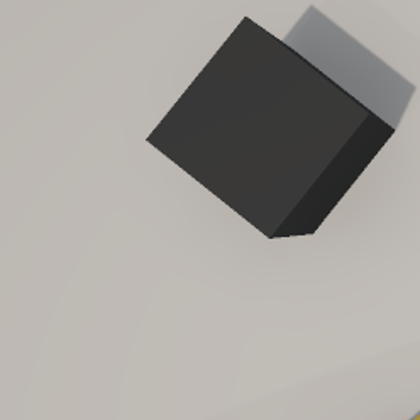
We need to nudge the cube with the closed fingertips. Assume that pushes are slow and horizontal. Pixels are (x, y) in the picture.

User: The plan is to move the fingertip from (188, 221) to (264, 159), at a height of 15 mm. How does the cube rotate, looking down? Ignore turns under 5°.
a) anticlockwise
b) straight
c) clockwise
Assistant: b

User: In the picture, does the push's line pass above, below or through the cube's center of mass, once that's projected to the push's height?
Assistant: Through it

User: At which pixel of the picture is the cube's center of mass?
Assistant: (282, 134)

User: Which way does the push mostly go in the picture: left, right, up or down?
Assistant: right
